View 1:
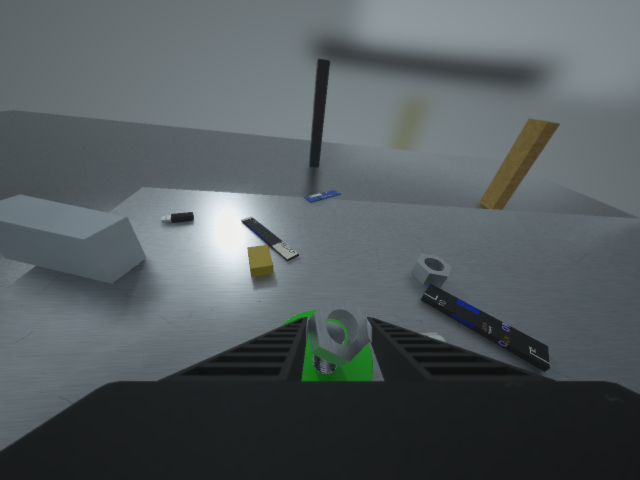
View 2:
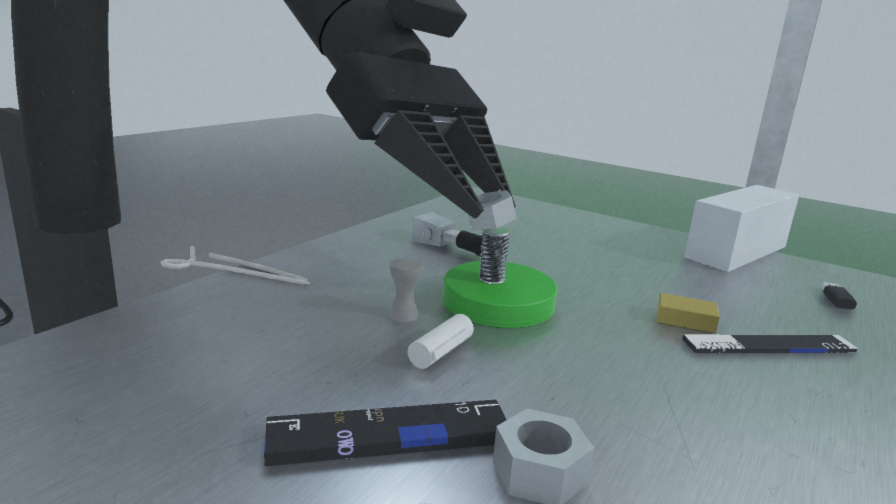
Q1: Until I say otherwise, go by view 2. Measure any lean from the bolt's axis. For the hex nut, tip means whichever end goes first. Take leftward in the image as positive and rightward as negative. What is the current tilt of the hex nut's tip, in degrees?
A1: -18°
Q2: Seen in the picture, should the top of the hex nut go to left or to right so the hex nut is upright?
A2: right
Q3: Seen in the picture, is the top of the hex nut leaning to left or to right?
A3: left
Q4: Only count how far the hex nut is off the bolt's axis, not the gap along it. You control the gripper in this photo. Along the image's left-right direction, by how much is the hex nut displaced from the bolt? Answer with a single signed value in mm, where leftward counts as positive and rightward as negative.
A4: +3.2 mm
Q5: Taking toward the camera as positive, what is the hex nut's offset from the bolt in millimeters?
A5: -2.2 mm
